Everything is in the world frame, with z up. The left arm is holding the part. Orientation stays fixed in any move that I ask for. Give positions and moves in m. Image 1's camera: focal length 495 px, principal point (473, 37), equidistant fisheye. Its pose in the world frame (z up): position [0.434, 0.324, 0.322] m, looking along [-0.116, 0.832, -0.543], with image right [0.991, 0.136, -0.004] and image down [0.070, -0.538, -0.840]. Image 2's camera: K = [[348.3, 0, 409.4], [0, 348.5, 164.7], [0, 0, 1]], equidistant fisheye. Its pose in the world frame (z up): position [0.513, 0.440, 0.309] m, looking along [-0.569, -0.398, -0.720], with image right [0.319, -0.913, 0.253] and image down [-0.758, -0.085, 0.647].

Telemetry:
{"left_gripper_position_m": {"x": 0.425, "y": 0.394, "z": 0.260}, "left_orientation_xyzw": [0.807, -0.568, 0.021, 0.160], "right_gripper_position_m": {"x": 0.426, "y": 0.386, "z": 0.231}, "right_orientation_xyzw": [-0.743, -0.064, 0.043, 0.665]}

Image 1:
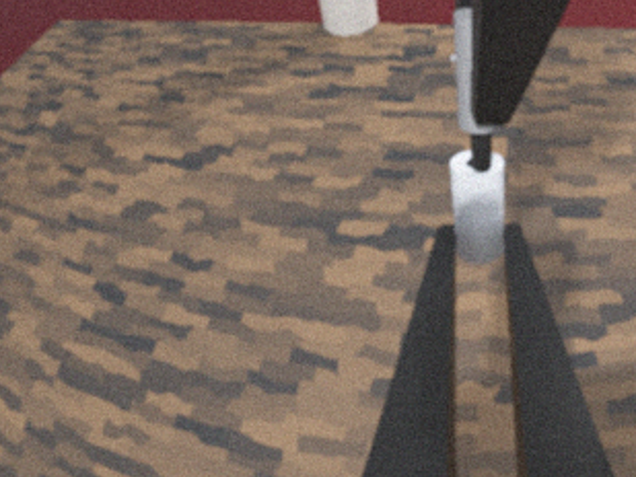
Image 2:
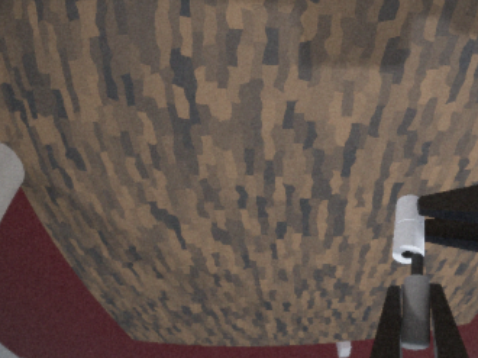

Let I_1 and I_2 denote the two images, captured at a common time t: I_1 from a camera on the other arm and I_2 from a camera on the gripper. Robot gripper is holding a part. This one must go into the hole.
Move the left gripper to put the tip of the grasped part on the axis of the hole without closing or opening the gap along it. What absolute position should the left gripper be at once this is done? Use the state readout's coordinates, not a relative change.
{"x": 0.424, "y": 0.397, "z": 0.259}
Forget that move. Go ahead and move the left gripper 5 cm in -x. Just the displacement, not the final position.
{"x": -0.050, "y": 0.000, "z": 0.000}
